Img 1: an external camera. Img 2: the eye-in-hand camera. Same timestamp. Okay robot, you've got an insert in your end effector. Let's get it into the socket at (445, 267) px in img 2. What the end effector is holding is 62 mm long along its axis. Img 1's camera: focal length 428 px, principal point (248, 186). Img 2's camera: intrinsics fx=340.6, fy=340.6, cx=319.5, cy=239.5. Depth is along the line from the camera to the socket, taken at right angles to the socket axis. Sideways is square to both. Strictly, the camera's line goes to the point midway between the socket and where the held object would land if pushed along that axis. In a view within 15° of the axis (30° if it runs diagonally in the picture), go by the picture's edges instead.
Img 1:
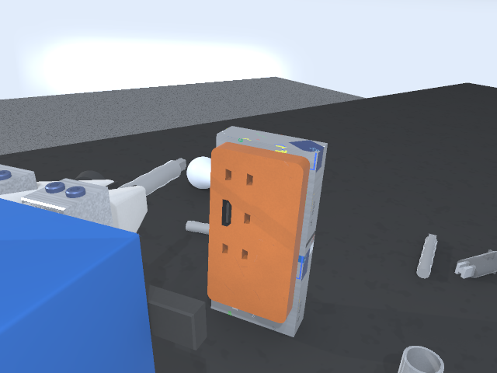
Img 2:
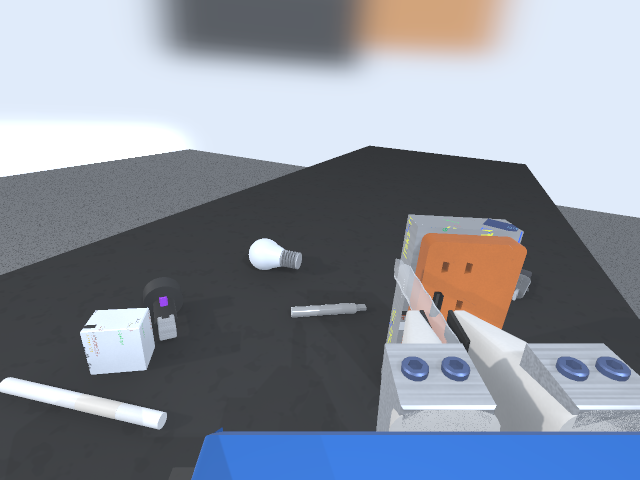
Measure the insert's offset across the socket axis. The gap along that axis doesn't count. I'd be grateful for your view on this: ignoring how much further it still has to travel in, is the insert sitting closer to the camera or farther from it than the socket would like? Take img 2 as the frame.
closer

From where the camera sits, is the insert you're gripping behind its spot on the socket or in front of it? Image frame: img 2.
In front

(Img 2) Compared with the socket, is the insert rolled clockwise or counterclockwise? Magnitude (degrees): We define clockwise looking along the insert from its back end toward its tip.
clockwise, 1.6°

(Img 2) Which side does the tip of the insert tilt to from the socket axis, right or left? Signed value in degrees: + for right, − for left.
-1.7

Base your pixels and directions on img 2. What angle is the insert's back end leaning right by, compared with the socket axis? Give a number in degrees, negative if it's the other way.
1.7
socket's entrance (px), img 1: (228, 175)
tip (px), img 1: (183, 163)
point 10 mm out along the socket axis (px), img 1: (218, 182)
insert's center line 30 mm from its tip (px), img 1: (148, 183)
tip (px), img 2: (397, 264)
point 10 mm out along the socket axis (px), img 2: (453, 277)
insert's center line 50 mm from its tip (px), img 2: (438, 332)
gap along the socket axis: 2.6 mm
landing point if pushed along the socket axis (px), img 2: (396, 261)
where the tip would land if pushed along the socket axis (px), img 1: (186, 162)
